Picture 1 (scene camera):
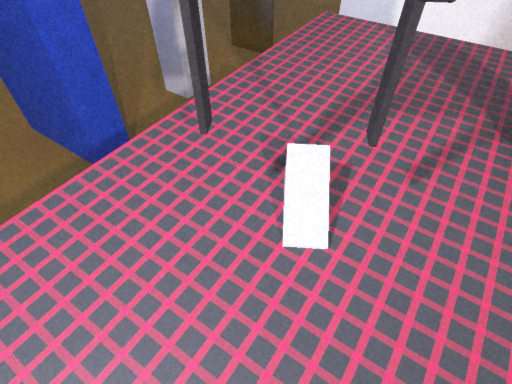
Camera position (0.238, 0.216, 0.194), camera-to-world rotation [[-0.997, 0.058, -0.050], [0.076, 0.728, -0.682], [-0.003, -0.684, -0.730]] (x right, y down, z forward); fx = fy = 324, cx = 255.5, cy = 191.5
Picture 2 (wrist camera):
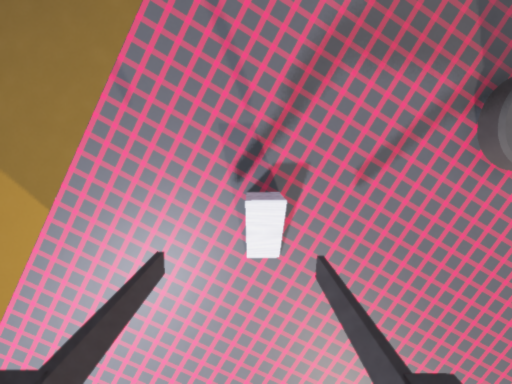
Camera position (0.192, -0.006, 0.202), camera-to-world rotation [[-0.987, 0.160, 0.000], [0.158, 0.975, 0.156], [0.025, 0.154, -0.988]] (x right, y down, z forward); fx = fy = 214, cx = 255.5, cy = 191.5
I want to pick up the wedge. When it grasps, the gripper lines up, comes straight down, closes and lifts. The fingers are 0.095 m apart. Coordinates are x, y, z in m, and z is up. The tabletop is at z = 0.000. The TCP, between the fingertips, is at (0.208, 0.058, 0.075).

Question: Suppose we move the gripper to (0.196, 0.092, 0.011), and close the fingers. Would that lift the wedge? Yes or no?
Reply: No
